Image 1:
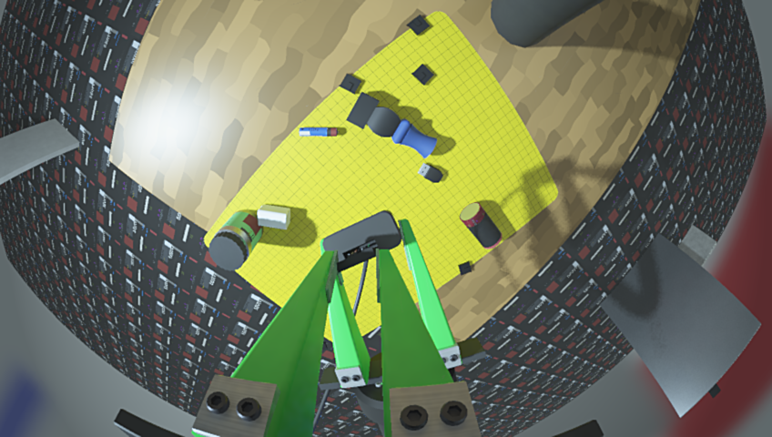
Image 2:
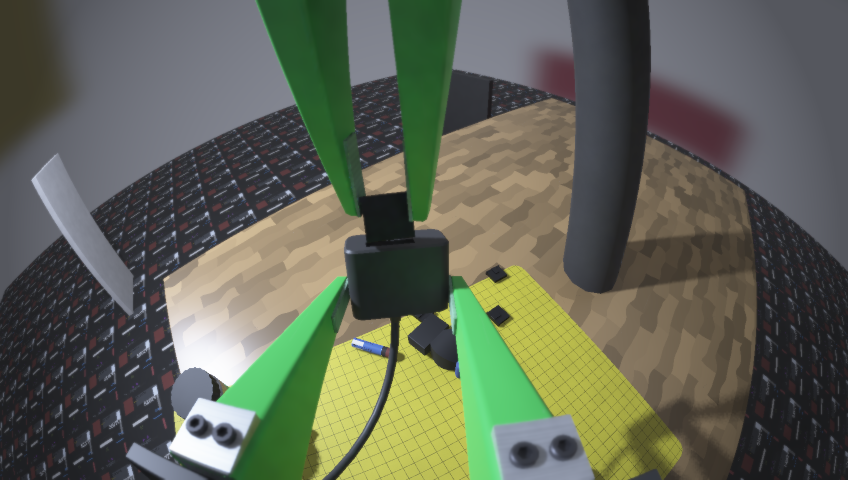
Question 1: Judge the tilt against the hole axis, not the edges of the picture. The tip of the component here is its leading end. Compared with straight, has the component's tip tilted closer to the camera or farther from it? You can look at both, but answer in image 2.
Closer to the camera.
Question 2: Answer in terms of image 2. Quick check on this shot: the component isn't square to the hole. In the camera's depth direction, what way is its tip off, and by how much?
Toward the camera, 7°
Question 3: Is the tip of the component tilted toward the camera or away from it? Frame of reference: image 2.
toward
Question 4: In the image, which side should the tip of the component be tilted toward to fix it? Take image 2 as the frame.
Left
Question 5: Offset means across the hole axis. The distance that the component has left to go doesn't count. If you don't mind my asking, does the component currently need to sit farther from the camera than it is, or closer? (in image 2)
farther
